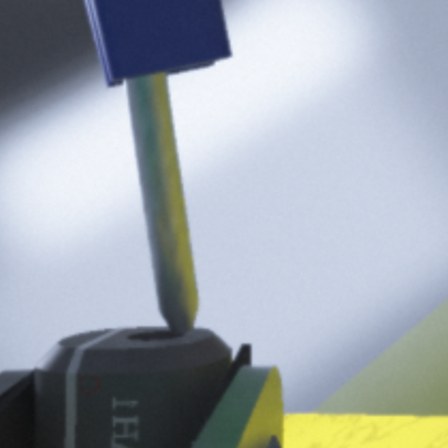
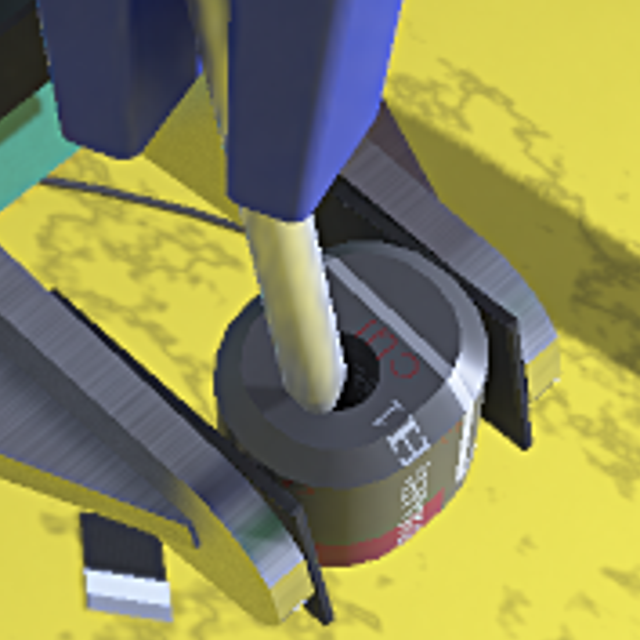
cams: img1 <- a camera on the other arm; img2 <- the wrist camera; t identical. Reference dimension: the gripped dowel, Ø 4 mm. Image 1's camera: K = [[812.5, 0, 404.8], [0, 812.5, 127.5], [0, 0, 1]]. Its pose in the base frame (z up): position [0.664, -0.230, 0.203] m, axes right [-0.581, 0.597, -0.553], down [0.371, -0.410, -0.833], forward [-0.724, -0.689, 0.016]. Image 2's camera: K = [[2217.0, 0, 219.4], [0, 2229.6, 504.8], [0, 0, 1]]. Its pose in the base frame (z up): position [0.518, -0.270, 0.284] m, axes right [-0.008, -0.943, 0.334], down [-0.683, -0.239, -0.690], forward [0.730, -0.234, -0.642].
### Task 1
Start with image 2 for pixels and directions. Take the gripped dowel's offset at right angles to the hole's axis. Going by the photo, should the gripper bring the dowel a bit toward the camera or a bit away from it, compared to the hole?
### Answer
A bit away from the camera, 2 mm.

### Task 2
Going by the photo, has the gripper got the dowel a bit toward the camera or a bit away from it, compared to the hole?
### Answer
A bit toward the camera, 2 mm.

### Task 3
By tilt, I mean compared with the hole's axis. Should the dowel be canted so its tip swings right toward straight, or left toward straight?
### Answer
Left

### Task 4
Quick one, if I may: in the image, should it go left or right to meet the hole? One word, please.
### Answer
right

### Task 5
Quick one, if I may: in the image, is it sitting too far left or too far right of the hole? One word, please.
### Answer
left

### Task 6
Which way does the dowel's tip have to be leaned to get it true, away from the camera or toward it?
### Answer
Away

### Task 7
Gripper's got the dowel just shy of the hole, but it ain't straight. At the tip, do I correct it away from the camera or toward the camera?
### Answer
Away
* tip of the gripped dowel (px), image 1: [182, 328]
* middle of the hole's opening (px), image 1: [156, 335]
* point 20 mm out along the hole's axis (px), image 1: [158, 133]
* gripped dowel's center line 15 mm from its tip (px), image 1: [161, 184]
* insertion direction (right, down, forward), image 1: [0.02, 1.00, -0.08]
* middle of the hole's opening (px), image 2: [336, 370]
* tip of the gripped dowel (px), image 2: [319, 399]
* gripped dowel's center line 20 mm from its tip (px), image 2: [266, 174]
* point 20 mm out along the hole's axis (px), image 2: [338, 214]
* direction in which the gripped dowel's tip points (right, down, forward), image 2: [0.19, 0.60, 0.78]
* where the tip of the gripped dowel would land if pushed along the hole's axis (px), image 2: [319, 402]
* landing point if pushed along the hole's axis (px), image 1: [182, 333]

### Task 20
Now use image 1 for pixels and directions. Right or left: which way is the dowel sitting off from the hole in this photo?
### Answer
right

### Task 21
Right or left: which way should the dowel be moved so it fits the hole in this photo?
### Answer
left
